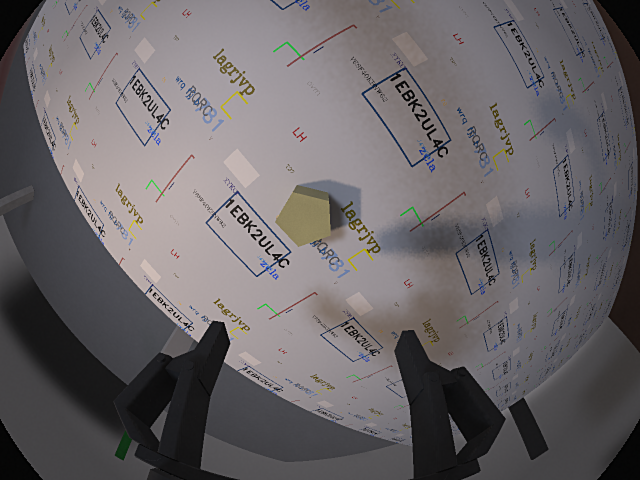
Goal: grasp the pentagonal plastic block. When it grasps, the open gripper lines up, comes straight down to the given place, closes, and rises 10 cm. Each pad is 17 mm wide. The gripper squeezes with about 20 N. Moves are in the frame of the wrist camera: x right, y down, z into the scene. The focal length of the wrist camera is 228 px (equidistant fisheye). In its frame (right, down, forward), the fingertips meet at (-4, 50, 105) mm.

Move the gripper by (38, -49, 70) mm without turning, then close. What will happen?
A finger hits the pentagonal plastic block on the way in.

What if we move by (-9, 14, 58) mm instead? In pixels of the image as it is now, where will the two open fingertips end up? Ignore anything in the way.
(246, 320) and (361, 326)

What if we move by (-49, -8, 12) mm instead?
(165, 304) and (304, 322)

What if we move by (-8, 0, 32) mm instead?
(234, 314) and (370, 322)

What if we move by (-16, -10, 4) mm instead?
(202, 310) and (367, 323)
